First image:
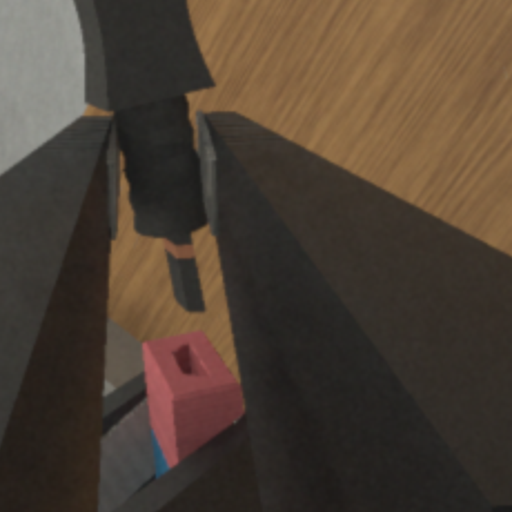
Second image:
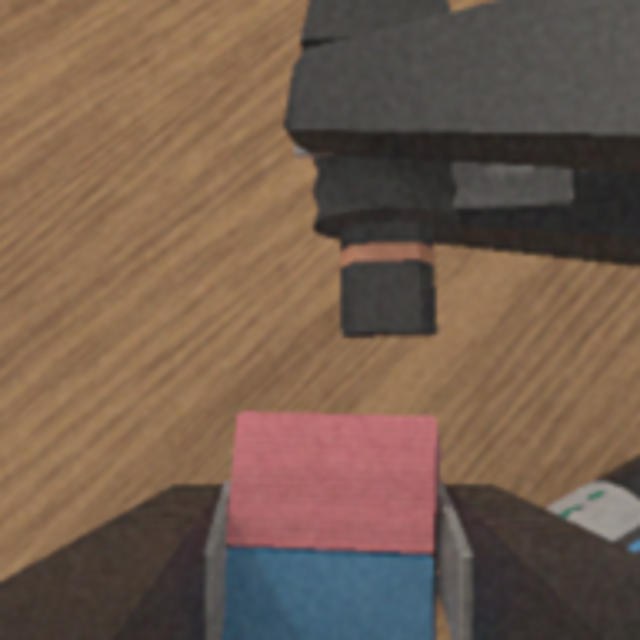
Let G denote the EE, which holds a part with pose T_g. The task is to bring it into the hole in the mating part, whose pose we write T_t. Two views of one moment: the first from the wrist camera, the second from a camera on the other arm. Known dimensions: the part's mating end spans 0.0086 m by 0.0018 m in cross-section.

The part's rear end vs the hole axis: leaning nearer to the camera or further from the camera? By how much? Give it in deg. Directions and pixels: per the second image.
4 degrees nearer
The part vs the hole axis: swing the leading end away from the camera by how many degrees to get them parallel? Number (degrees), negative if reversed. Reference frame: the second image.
-4
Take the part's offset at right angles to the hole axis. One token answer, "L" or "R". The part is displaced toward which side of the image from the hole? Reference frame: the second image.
R
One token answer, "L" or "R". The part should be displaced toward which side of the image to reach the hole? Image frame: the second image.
L
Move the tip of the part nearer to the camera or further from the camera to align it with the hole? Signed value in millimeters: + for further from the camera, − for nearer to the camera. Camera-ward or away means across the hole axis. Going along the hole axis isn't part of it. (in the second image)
0.5
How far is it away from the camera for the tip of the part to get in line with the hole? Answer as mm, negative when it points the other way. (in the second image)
0.5
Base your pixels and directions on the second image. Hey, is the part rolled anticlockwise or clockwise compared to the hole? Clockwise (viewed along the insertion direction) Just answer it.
Anticlockwise
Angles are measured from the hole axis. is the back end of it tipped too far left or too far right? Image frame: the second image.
left
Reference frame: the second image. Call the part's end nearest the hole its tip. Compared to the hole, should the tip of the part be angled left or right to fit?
Left.
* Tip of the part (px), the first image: (188, 304)
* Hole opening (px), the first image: (188, 360)
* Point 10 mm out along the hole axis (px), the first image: (180, 281)
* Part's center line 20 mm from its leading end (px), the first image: (157, 143)
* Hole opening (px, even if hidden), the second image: (341, 427)
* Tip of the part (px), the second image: (389, 334)
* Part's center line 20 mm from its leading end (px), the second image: (382, 127)
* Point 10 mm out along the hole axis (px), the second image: (347, 317)
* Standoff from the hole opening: 8.5 mm
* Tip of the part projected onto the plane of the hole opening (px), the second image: (385, 428)
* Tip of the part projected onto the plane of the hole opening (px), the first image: (195, 373)
